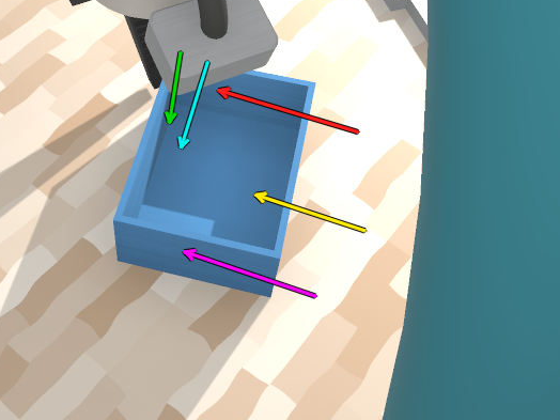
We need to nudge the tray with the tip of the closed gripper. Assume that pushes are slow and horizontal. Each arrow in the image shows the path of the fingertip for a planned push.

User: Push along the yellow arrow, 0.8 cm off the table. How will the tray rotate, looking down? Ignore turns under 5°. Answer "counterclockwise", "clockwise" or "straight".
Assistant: straight
